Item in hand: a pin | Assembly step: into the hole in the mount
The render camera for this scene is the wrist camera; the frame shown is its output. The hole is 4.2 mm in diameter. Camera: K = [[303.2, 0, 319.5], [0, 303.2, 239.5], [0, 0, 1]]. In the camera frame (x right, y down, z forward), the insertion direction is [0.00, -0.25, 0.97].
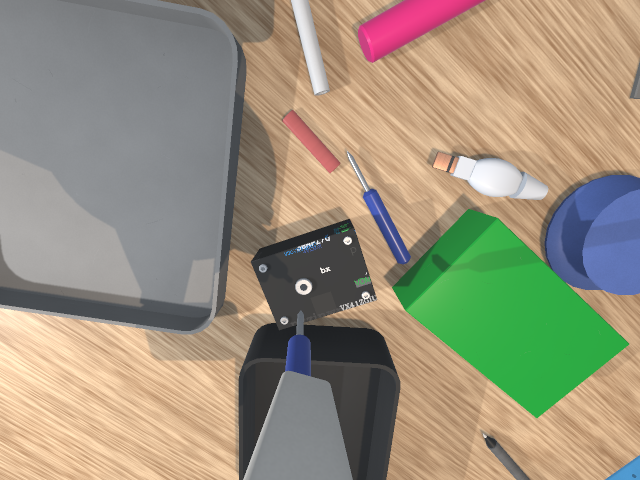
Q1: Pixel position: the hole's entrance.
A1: (303, 287)
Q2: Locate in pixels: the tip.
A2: (300, 310)
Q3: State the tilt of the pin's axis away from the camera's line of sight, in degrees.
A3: 28
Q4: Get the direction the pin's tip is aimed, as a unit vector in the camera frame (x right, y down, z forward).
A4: [-0.04, -0.26, 0.96]
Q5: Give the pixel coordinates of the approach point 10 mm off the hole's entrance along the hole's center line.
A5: (302, 294)
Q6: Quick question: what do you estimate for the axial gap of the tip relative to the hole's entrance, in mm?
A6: 21
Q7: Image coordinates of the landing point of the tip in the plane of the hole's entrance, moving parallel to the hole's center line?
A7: (303, 292)
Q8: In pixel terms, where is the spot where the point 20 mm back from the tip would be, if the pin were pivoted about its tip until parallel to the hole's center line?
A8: (298, 332)
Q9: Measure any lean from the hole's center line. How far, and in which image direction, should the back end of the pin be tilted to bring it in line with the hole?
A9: 2° to the left
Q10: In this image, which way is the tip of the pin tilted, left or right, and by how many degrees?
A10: Left, 2 degrees
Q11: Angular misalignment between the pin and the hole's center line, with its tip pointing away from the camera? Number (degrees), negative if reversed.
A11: 0
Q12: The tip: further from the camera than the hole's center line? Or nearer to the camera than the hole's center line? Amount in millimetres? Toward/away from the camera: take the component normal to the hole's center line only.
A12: 3 mm further
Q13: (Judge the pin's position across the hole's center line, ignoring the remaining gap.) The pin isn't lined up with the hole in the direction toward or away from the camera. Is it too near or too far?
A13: Too far
